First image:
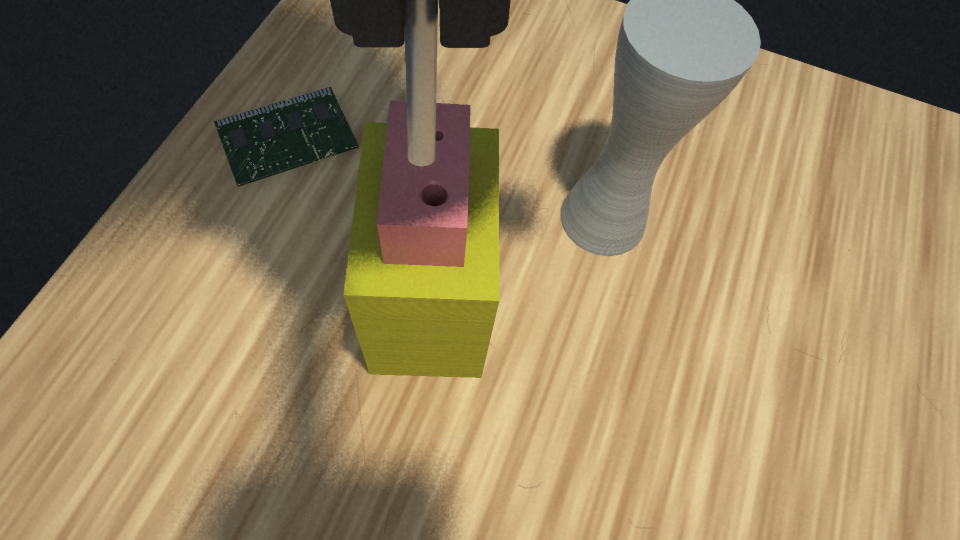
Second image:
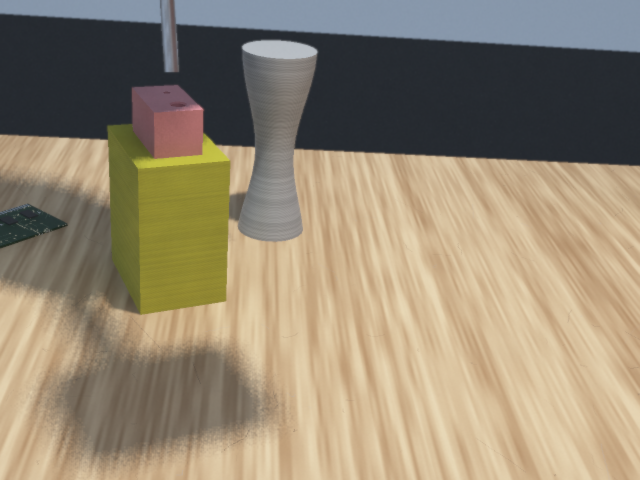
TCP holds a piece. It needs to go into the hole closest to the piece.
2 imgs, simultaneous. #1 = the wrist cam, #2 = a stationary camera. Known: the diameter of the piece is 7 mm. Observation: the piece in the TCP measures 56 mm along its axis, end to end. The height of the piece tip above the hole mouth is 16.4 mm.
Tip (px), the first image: [421, 157]
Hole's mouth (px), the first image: [434, 193]
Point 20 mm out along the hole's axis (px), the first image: [434, 148]
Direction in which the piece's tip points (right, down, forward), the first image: [-0.07, 0.65, 0.75]
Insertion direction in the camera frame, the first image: [-0.06, 0.45, 0.89]
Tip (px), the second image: [171, 71]
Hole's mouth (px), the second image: [178, 104]
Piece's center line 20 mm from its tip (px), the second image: [169, 29]
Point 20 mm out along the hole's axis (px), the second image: [178, 64]
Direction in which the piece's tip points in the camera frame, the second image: [0.03, 0.98, 0.21]
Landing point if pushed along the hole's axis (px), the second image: [171, 104]
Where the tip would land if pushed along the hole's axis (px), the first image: [422, 193]
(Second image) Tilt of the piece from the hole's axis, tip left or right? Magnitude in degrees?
Right, 4°
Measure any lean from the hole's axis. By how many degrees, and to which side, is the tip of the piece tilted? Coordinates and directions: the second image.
4° to the right
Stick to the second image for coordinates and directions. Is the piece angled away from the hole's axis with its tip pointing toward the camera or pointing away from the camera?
Toward
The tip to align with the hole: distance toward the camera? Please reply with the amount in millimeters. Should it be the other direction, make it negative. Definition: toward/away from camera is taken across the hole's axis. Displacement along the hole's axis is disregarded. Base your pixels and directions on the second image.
-1.0
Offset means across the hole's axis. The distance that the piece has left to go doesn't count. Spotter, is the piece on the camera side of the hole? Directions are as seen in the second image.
Yes
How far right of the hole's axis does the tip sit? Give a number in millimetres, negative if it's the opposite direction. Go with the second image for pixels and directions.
-3.1
